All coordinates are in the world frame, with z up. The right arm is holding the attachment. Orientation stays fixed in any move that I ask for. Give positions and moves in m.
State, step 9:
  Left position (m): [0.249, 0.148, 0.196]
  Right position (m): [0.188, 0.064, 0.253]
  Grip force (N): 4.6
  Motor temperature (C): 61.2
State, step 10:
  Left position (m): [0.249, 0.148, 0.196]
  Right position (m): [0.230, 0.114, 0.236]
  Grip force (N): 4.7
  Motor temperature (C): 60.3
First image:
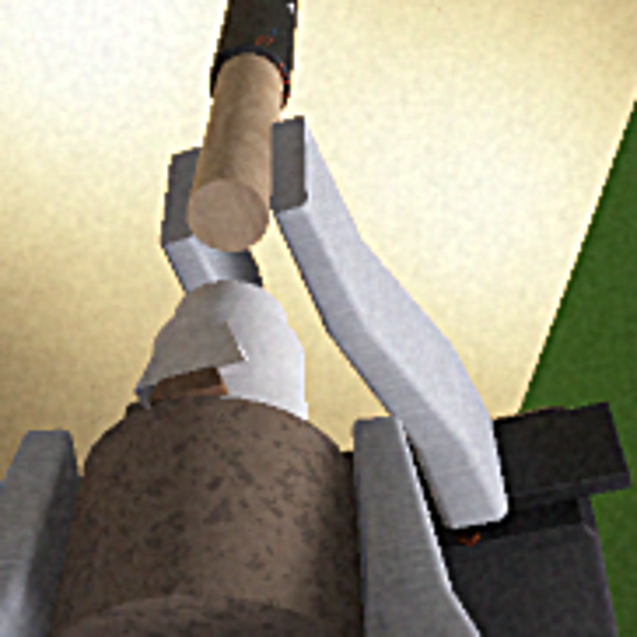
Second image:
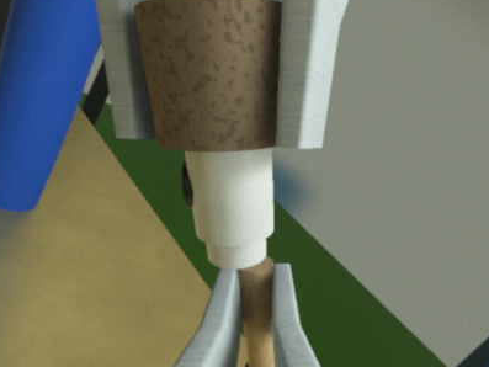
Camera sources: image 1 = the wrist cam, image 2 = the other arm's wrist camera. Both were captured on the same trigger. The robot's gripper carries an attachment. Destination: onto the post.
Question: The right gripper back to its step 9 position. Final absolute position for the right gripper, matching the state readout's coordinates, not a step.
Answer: [0.188, 0.064, 0.253]
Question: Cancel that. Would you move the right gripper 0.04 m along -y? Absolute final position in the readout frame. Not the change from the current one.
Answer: [0.230, 0.074, 0.236]
